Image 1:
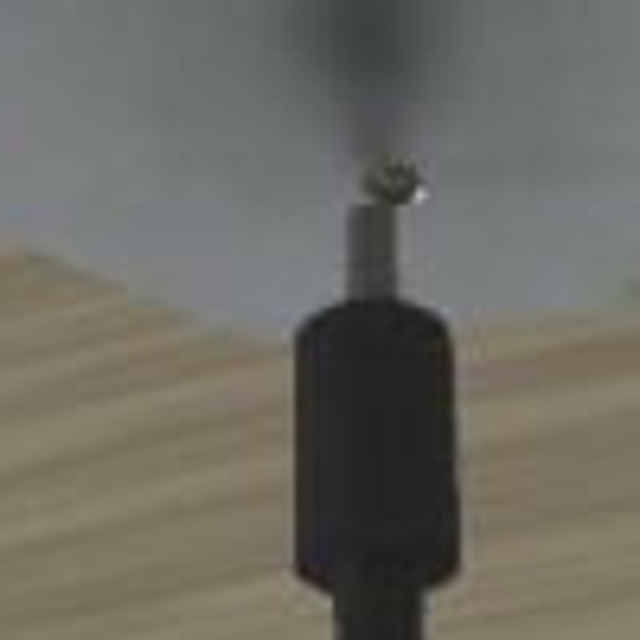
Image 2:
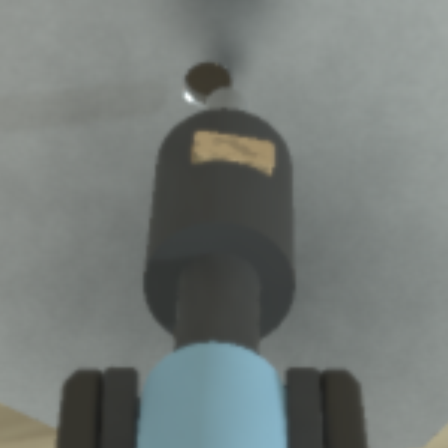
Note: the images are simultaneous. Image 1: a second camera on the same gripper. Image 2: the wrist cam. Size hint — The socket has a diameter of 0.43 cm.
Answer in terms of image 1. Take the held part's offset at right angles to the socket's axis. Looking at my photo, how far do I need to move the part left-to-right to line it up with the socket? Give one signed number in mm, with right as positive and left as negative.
+1.6 mm
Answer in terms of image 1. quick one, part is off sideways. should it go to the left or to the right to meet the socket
to the right
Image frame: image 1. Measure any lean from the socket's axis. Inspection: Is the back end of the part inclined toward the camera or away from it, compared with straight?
The back end is inclined 6.3° away from the camera.
